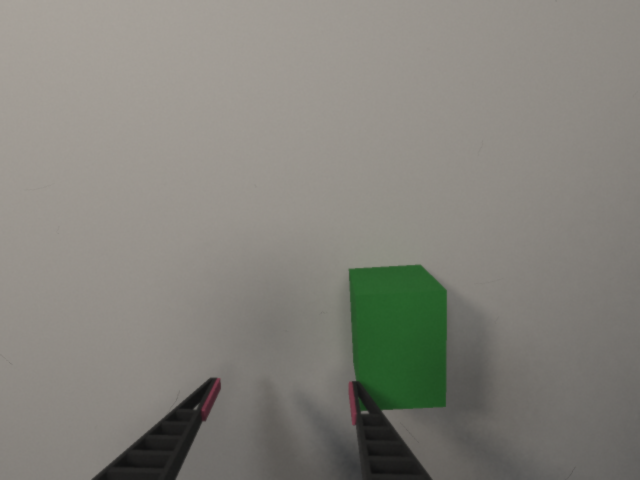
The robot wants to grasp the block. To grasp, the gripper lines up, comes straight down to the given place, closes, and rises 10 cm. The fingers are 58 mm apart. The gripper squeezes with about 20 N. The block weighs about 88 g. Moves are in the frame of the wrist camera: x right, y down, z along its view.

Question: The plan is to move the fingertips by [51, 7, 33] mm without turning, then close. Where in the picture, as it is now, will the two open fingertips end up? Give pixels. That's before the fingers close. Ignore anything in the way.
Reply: [331, 371] and [437, 373]

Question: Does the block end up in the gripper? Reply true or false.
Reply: true
